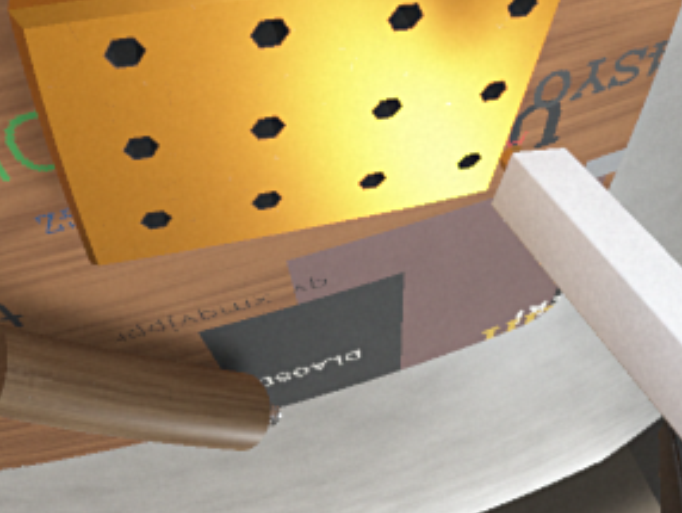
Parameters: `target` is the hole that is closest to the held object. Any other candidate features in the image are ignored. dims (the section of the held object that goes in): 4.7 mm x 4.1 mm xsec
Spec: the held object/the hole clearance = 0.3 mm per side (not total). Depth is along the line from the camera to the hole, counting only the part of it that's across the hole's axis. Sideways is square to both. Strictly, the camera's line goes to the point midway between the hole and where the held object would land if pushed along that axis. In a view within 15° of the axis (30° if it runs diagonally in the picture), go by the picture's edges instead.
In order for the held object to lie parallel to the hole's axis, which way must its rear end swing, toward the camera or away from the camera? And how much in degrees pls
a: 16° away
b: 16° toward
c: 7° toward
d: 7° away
d
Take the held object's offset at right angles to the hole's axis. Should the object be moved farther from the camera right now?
No
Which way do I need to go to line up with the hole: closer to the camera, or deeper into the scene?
Closer to the camera.
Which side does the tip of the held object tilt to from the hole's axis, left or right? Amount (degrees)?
Left, 9°
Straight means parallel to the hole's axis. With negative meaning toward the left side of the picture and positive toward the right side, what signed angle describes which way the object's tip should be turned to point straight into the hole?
+9°
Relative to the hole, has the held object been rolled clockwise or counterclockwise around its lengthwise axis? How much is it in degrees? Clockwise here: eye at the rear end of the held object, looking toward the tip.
Unclear from this view: somewhere between 22° clockwise and 13° counterclockwise. A closer look or another angle would help.
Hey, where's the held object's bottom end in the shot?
(509, 155)
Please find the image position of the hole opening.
(493, 91)
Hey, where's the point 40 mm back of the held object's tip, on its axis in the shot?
(665, 330)
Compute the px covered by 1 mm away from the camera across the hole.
3.4
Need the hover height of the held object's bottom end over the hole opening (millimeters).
11.0 mm
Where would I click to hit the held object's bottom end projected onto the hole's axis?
(522, 138)
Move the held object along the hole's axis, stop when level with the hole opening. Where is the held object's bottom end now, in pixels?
(482, 108)
